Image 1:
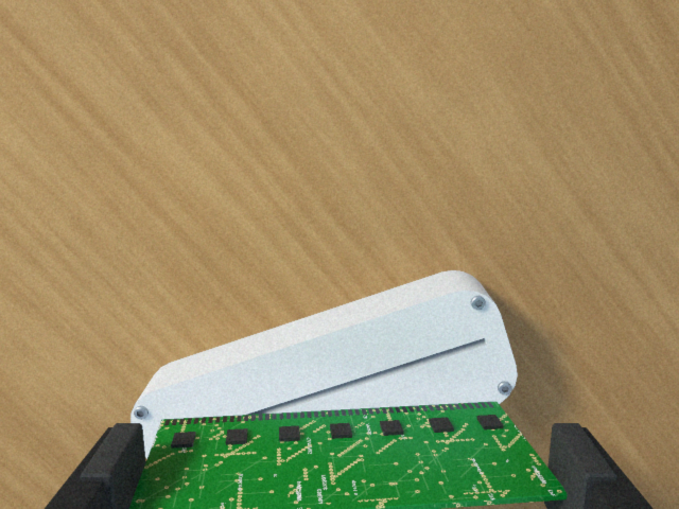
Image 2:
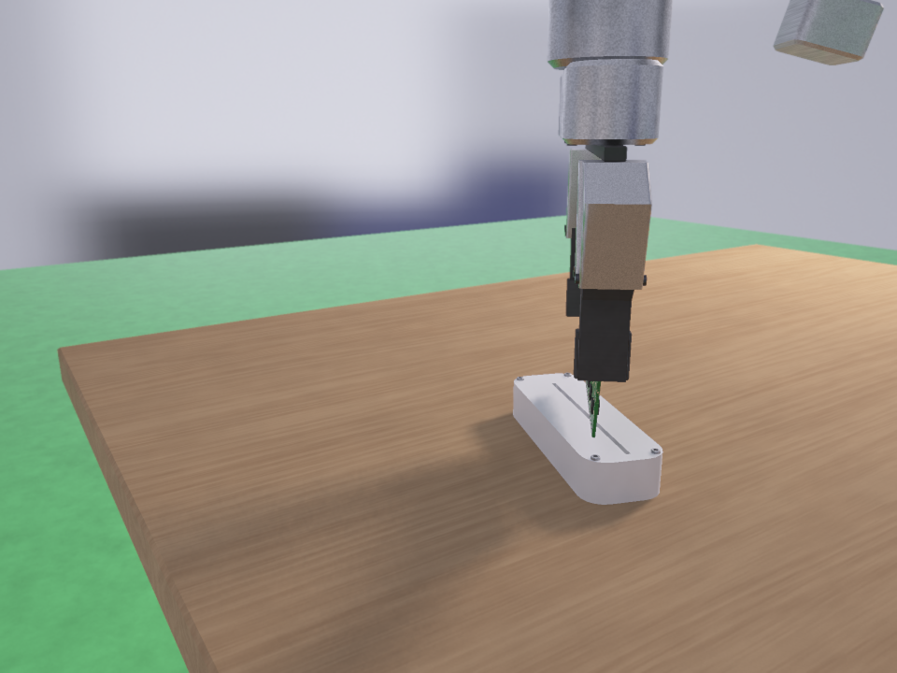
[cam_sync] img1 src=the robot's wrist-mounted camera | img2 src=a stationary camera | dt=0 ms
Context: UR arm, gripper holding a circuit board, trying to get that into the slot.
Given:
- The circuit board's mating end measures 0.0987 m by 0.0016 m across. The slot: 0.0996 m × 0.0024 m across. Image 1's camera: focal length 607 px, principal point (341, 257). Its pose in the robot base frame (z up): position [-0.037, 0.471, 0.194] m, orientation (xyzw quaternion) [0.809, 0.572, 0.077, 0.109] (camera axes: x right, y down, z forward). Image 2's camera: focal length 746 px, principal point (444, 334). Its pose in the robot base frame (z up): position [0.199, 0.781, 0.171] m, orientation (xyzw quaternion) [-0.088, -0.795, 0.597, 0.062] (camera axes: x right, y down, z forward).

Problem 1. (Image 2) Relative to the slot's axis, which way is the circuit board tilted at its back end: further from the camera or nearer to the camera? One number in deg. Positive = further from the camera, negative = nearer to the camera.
-6.1
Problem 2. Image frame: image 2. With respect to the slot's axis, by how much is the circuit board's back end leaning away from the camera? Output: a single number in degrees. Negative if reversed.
-6.1
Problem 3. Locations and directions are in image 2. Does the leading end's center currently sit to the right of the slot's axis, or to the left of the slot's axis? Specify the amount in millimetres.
0 mm
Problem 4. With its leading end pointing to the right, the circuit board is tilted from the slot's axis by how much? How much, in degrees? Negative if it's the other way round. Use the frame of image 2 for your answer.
-2.3
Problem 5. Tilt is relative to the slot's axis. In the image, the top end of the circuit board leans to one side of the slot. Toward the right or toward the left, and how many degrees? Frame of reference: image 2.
Toward the right, 2.3°
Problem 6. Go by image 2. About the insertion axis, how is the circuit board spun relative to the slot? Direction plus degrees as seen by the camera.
CW 19.4°
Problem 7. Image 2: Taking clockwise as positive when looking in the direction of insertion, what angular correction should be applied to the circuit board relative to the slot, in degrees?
-19.4°
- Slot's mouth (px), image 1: (333, 389)
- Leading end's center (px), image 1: (333, 412)
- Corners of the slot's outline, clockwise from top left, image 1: (192, 431), (479, 339), (481, 346), (195, 437)
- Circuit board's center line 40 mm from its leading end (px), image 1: (350, 495)
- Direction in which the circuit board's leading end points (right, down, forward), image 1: [-0.11, -0.23, 0.97]
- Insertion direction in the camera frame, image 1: [0.00, -0.26, 0.96]
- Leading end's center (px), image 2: (587, 390)
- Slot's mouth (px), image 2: (586, 414)
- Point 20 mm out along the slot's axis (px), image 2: (588, 378)
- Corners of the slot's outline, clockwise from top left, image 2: (552, 384), (556, 384), (629, 452), (624, 452)
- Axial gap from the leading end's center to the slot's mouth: 14 mm
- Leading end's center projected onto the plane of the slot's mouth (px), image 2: (586, 414)
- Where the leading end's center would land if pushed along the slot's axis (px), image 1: (334, 389)
